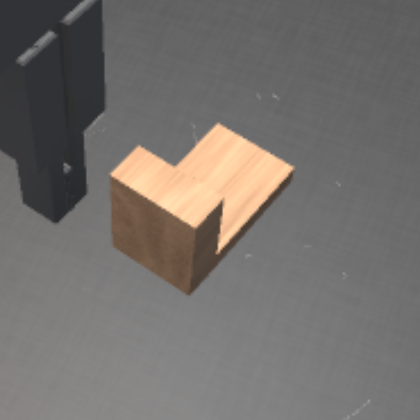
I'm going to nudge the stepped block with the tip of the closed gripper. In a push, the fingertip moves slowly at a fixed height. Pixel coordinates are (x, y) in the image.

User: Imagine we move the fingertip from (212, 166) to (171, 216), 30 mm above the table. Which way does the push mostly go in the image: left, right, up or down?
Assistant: down

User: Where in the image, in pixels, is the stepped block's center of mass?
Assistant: (185, 211)

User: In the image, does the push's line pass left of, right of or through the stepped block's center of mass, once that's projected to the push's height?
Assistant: Through it

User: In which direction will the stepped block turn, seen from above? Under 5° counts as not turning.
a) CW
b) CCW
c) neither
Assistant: c
